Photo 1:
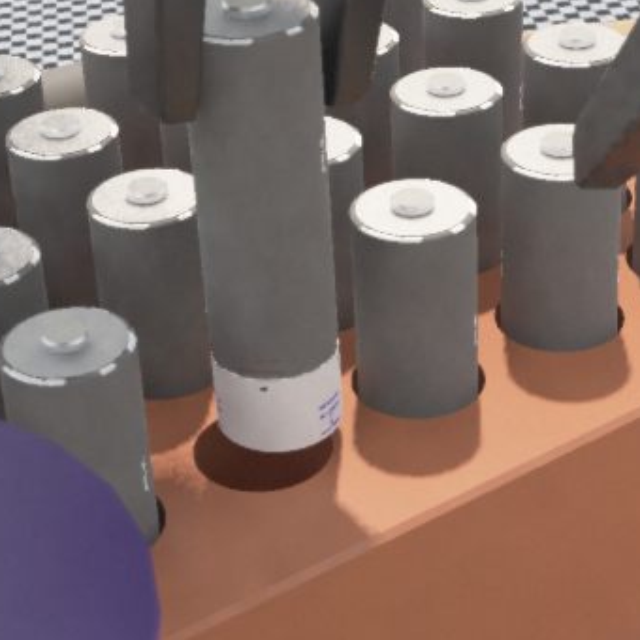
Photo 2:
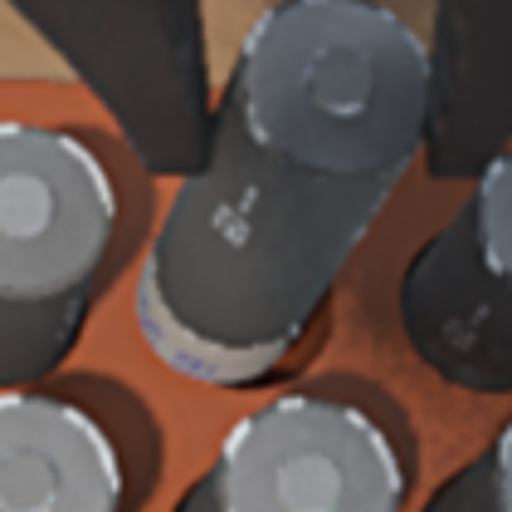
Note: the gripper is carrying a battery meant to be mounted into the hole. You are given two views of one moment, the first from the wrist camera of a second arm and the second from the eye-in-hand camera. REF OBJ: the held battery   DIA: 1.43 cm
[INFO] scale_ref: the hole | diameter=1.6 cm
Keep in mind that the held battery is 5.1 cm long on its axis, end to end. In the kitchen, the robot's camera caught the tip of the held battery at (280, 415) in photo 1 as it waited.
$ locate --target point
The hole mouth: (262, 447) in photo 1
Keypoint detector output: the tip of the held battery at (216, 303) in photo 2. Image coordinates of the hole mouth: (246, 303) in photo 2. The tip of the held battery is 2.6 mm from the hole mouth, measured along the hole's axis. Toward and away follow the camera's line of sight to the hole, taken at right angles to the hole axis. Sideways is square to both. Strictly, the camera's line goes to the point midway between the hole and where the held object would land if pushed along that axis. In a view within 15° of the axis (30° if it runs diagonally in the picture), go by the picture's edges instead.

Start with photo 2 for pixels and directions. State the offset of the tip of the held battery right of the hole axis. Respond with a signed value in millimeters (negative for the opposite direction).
-2
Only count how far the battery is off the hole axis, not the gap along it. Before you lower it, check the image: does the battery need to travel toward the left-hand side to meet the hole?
No
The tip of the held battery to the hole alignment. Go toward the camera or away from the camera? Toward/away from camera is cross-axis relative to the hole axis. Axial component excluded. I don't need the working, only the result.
Away
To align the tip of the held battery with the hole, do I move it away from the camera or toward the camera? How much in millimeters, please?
2 mm away
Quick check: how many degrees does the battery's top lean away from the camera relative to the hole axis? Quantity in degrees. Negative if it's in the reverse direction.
0
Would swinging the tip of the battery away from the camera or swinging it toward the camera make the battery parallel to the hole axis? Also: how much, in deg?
0 deg
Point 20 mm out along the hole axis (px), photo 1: (250, 298)
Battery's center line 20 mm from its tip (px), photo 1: (268, 266)
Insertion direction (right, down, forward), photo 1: [0.07, 0.88, 0.47]
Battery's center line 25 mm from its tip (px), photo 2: (270, 206)
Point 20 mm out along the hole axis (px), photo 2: (289, 229)
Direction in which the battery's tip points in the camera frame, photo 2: [-0.22, 0.34, 0.91]
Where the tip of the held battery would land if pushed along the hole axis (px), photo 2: (212, 312)
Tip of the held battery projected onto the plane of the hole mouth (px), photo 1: (281, 434)
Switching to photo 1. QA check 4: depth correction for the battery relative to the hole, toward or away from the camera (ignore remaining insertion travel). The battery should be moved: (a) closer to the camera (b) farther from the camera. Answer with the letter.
a
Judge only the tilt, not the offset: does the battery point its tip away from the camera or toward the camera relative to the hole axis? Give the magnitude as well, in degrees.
0 deg
